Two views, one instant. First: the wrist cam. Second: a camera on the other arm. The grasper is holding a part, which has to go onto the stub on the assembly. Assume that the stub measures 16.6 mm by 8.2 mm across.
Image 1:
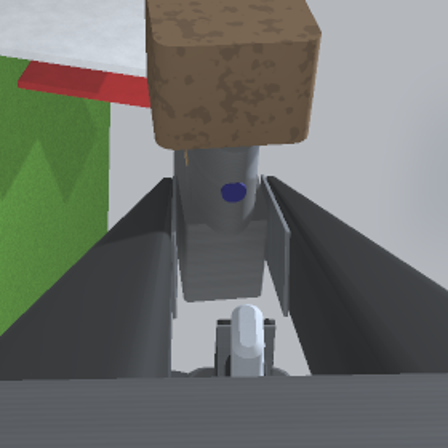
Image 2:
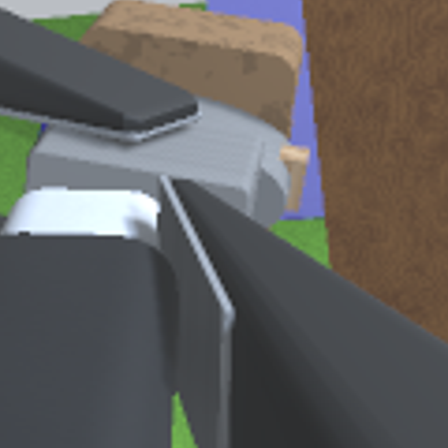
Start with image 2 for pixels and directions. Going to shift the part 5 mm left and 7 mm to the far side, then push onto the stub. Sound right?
No. That move goes the wrong way. Swing the part's back end 5° left and 4° to the far side, pivoting on its leading end. Roll it 8° clockwise, as seen from its back end. Move the part 5 mm left and 7 mm to the near side. Then guide it straight on.
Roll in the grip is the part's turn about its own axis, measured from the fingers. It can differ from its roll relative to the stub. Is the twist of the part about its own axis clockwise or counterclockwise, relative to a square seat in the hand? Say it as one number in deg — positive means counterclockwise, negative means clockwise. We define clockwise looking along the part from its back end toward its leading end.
6
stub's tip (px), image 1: (247, 325)
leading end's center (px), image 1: (215, 259)
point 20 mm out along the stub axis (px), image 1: (248, 275)
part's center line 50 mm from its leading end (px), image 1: (224, 76)
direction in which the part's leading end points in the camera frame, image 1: [-0.02, 0.79, 0.61]
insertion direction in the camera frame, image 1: [0.03, 0.73, 0.69]
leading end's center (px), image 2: (128, 239)
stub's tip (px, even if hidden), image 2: (88, 223)
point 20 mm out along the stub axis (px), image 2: (100, 178)
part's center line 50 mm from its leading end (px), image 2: (178, 130)
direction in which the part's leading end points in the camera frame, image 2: [-0.23, 0.28, -0.93]
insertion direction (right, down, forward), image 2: [-0.13, 0.24, -0.96]
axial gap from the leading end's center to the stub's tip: 22 mm
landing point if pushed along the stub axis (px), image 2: (118, 295)
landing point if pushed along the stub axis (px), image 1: (216, 315)
